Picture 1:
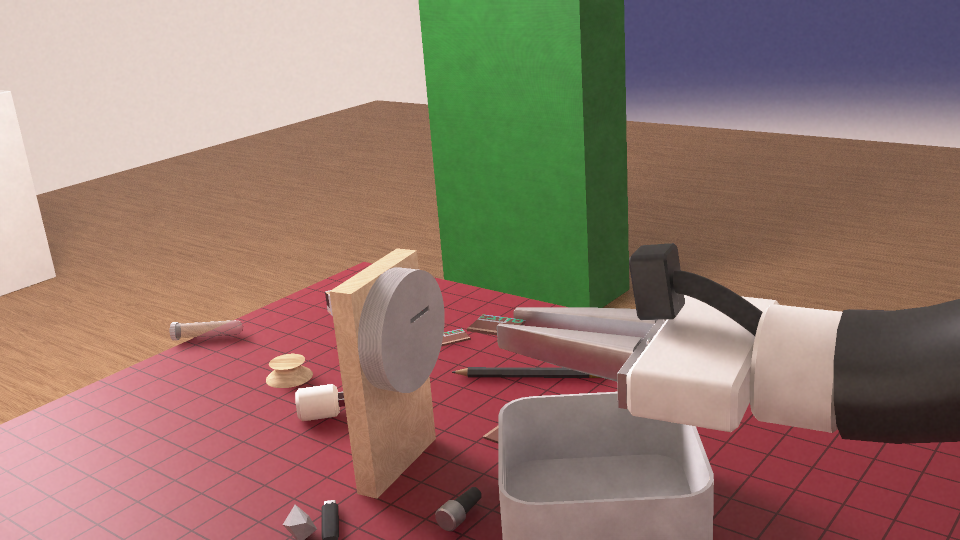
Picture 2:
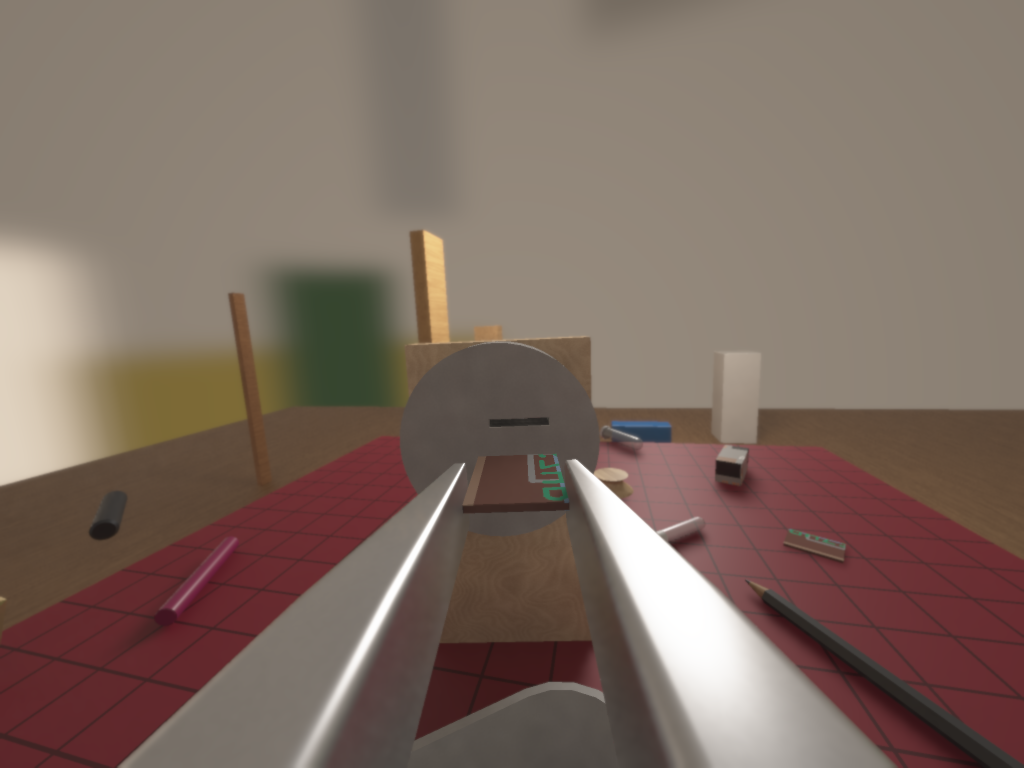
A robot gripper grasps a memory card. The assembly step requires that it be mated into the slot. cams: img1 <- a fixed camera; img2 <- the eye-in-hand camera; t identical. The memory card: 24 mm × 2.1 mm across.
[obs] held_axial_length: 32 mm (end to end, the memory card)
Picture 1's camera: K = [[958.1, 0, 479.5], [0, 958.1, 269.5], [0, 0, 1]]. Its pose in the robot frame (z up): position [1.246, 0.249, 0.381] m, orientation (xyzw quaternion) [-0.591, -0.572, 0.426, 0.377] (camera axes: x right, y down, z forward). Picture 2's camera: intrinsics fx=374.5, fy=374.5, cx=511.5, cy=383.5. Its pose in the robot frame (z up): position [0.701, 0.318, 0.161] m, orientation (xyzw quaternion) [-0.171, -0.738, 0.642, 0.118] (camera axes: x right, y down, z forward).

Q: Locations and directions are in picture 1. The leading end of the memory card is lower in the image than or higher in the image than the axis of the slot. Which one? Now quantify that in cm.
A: 0.03 cm lower

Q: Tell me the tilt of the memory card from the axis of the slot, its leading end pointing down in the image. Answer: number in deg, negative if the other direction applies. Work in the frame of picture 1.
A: 0
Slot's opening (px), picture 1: [420, 314]
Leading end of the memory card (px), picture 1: [474, 322]
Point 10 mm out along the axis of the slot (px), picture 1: [432, 316]
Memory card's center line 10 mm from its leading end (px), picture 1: [488, 324]
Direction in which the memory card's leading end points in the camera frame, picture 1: [-0.89, -0.10, 0.44]
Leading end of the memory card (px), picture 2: [517, 458]
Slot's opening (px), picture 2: [519, 422]
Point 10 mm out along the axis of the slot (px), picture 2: [519, 428]
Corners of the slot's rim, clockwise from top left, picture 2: [489, 419], [549, 417], [549, 425], [489, 427]
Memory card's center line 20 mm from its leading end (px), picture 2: [516, 485]
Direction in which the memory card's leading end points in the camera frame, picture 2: [0.02, -0.15, 0.99]
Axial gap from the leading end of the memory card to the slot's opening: 4.27 cm
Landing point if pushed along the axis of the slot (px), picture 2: [518, 423]
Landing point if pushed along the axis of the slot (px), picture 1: [419, 315]

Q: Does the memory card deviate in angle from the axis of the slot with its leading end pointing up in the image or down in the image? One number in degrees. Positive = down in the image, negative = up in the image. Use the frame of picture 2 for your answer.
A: 0
